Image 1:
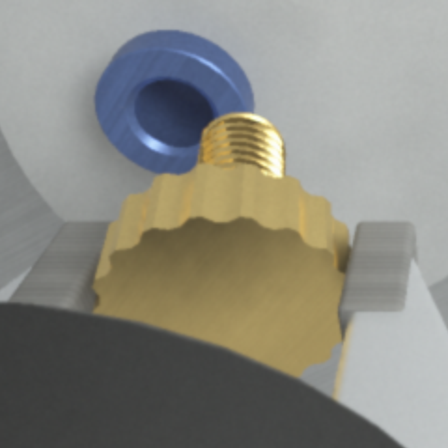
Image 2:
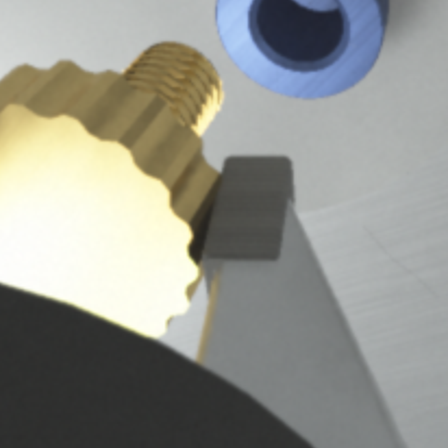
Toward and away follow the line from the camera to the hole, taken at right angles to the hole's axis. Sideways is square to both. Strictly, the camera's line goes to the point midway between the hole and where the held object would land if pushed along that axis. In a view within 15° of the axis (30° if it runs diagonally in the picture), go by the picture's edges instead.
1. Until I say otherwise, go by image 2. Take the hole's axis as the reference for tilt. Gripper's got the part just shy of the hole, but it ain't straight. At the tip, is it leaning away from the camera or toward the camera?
Away
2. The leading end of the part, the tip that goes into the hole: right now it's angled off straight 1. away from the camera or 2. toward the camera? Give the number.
1
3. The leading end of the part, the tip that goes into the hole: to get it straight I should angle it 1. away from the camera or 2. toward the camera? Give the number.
2
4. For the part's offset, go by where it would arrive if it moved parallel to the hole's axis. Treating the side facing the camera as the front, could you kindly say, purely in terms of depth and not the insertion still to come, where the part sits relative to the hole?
Behind it
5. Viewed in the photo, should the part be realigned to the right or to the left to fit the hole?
Right
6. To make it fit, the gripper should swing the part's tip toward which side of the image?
Left
